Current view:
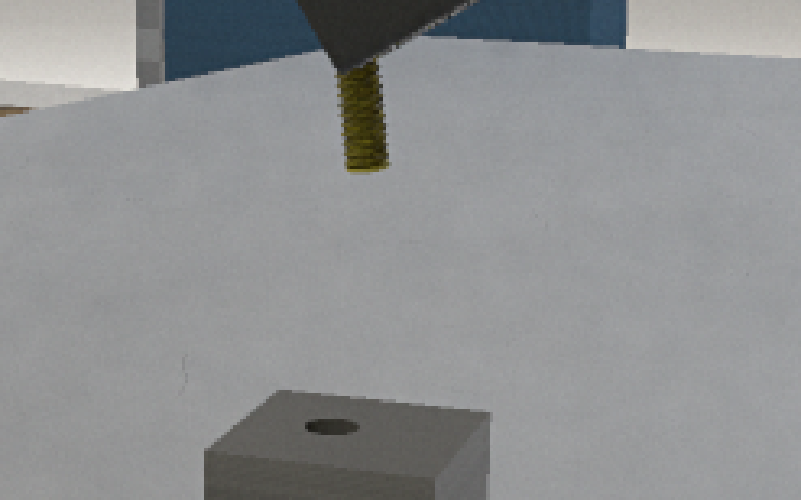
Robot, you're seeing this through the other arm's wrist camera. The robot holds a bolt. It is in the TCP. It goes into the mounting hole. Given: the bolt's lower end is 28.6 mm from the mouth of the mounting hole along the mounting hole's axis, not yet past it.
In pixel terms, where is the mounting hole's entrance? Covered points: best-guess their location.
(331, 426)

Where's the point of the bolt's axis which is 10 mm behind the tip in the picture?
(358, 75)

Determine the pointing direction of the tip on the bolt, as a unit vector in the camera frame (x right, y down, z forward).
[0.13, 0.96, 0.25]

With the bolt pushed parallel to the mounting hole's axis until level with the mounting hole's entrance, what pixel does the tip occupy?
(363, 428)

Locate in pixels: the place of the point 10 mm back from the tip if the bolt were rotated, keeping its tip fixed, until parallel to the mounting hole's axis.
(369, 74)

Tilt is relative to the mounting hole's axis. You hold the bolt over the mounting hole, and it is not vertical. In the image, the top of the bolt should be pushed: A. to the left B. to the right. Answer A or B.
B

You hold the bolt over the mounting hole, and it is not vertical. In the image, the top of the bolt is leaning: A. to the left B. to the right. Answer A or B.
A

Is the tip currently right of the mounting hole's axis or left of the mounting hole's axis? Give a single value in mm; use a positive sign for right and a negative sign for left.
3.4

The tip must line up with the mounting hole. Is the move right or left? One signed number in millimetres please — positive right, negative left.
-3.4

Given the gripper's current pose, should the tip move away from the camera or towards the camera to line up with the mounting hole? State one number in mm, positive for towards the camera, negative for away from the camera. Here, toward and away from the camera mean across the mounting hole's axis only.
-0.2

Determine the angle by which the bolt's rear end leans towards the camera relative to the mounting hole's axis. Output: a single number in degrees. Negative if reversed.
3

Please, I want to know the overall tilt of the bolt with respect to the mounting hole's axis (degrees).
7°
